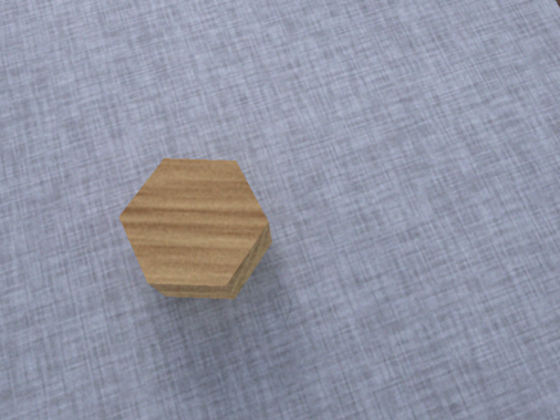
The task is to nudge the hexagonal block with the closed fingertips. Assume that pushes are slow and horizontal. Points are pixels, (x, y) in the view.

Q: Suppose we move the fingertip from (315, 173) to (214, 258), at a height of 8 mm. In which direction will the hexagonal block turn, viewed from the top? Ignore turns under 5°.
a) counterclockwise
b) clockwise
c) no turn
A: b
